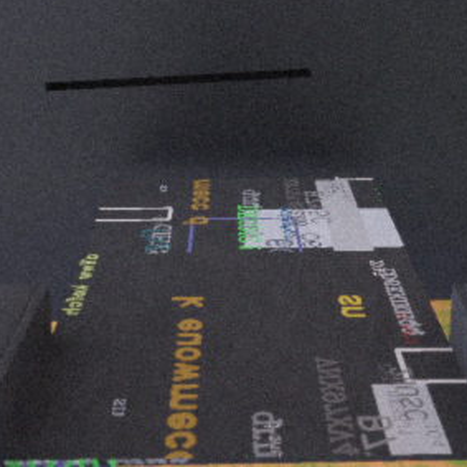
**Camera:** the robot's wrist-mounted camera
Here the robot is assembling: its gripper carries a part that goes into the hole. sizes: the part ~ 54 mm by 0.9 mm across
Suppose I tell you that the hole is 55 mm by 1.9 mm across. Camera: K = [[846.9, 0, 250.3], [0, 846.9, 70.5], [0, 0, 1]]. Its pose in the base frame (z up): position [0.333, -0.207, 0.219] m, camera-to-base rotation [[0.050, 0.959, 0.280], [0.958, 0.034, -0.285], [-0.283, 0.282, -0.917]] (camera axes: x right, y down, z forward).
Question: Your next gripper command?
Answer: Tilt the part's back end 3° away from the viewer, pivoting on its leading end. Roll it 3° anticlockwise, as seen from its back end. Shift the part 14.4 mm to the left and 19.4 mm toward the viewer. Then guide it straight in.
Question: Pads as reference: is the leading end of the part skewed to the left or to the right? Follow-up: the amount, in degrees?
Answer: Left, 1°
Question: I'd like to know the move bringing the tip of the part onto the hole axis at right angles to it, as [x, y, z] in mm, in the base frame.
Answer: [-21.1, -11.2, 3.6]
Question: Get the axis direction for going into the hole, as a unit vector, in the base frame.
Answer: [0.00, -0.30, -0.95]
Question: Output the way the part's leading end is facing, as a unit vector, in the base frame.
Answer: [0.05, -0.31, -0.95]
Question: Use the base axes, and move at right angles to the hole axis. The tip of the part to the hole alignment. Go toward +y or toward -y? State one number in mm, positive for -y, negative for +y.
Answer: 11.2
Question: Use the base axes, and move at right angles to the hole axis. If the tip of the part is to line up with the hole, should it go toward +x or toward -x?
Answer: -x
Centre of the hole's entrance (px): [179, 79]
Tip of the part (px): [241, 180]
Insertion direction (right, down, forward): [-0.02, -0.28, 0.96]
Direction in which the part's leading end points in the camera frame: [-0.03, -0.23, 0.97]
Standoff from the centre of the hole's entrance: 4.5 mm
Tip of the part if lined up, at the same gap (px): [177, 86]
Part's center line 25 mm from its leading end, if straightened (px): [243, 236]
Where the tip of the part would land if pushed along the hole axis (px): [241, 171]
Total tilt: 3°
